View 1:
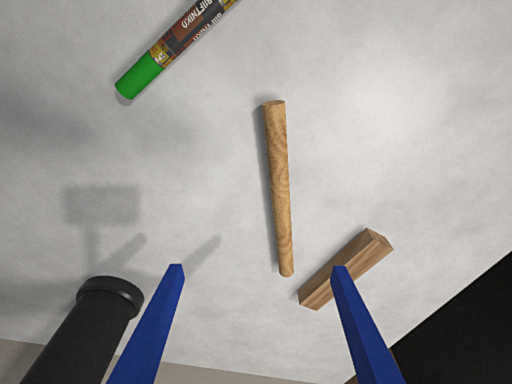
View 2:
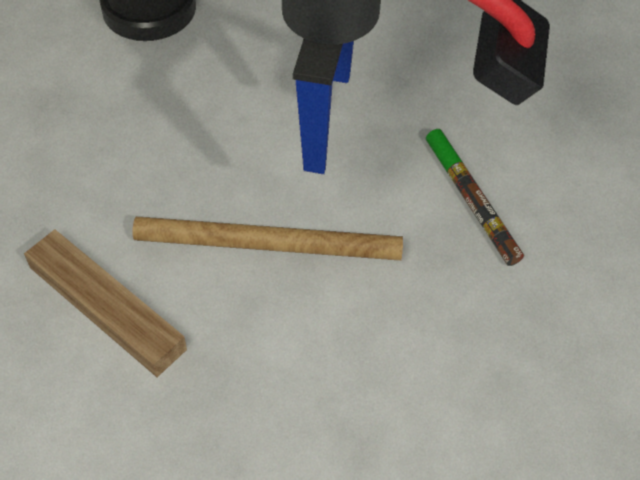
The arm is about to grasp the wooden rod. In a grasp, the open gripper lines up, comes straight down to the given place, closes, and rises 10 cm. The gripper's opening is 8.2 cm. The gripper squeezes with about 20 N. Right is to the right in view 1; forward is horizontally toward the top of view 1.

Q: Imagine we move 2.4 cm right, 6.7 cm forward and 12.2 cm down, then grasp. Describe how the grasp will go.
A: It's held firmly, and lifts cleanly.

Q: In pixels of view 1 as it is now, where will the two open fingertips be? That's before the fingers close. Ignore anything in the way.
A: [238, 99] and [335, 99]

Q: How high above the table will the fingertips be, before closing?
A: 0.7 cm

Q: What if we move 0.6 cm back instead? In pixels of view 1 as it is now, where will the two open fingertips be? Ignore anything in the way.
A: [185, 277] and [329, 279]

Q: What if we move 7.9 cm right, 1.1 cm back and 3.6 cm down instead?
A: [310, 241] and [427, 242]
